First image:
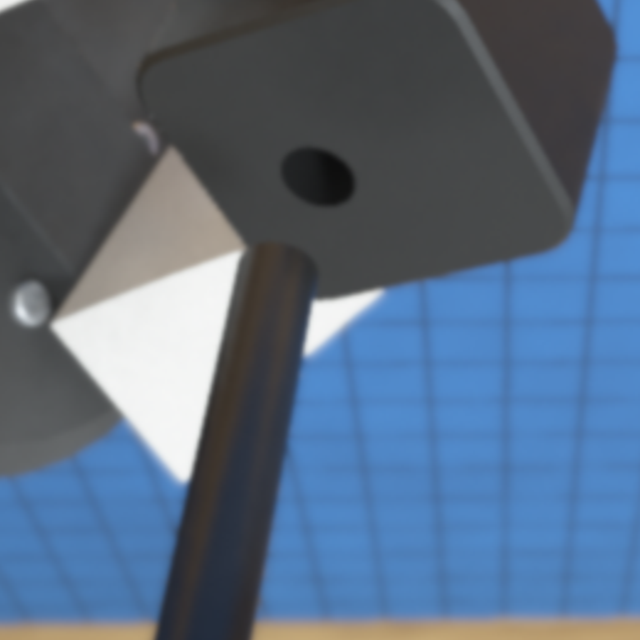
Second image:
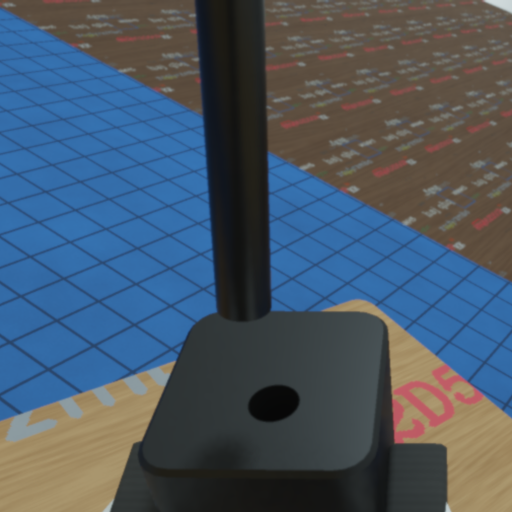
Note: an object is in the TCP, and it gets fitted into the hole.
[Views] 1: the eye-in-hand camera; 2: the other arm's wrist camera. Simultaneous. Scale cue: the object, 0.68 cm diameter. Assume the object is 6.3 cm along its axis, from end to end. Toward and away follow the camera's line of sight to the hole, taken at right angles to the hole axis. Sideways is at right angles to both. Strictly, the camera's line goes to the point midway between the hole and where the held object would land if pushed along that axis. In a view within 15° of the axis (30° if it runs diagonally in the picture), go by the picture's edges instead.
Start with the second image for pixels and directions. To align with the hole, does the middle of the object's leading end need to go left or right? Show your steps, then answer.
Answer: Tip at [244, 306], hole at [273, 402]
Gap along the axis ≈ 15.1 mm
Pushed straight in, it lands at [262, 392]
Its miss has a component of 9.5 px left
Scale that way ≈ 7.5 px/mm
Offset = 9.5 / 7.5 = 1.3 mm
So: right
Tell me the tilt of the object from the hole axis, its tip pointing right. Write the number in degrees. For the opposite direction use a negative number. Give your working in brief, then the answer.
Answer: Tip at [244, 306]
30 mm back along its center line: [232, 65]
If it were straight, that would be at [195, 73]
The difference has a component of 38.6 px right
At about 10.02 px/mm, that's 38.6 / 10.02 = 3.9 mm
Its tail end leans asin(3.9 / 30) = 7° that way, so its tip points left
So: -7
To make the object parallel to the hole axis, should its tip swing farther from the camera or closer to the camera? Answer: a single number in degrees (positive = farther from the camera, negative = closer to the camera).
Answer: 4
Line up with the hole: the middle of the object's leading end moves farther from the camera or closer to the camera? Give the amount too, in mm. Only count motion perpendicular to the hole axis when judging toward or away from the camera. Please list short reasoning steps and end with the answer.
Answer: The second image: tip at [244, 306], hole at [273, 402]
The first image: tip at [277, 270], hole at [318, 177]
Let g be the gap along the axis, d the offset away from the second image's camera, and s the offset to the right in the second image
s ≈ -1.3 mm
In the second image it looks 12.6 mm out along the axis: 0.71 g + 0.7 d + 0.01 s = 12.6
In the first image it looks 8.4 mm out along the axis: 0.69 g - 0.66 d + 0.29 s = 8.4
Solving: g = 15.2 mm, d = 2.6 mm
So: 2.6 mm closer
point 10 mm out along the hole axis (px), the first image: [286, 252]
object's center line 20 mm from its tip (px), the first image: [238, 463]
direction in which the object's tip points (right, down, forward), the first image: [0.05, -0.75, 0.66]
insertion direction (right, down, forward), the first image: [0.19, -0.70, 0.68]
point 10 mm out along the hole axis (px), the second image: [263, 347]
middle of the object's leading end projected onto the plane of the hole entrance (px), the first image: [326, 155]
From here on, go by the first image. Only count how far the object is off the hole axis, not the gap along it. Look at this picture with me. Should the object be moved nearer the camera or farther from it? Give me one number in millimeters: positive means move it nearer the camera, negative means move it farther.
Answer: -2.9 mm
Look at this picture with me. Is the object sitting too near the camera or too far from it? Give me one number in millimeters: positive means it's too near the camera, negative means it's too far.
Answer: +2.9 mm
